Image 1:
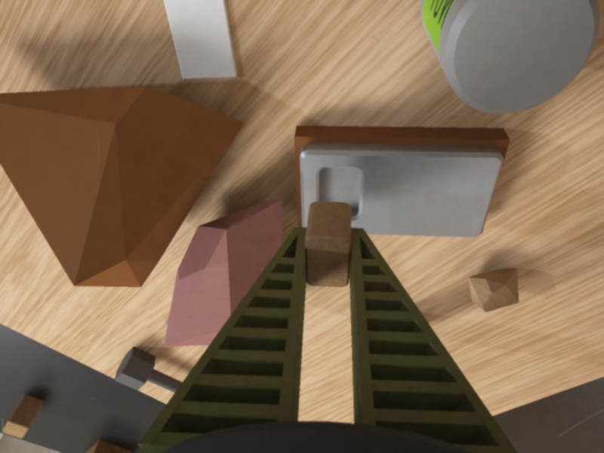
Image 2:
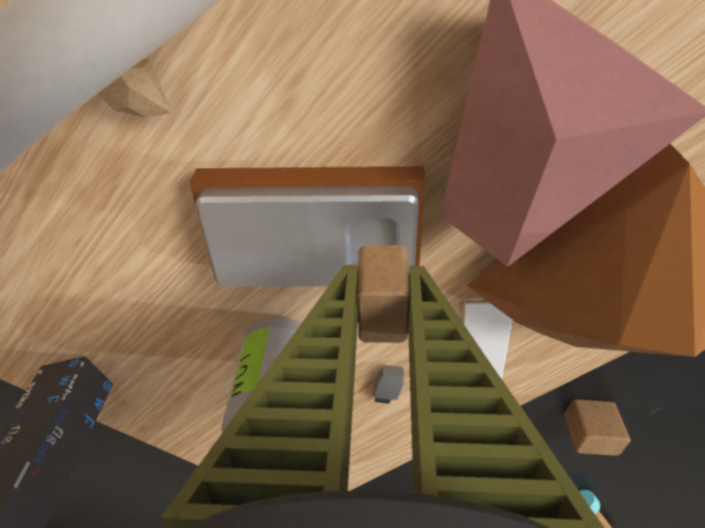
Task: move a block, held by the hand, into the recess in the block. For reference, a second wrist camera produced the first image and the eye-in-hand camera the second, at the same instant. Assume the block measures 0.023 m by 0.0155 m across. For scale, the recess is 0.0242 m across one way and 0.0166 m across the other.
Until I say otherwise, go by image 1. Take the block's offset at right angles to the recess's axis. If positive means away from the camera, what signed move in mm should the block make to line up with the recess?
-3.4 mm
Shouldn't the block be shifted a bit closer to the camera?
Yes
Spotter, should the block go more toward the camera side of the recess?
Yes
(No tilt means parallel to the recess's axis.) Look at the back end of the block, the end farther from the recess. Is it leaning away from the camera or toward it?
Toward it
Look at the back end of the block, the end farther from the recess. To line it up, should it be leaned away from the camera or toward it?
Away
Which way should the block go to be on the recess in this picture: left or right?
right
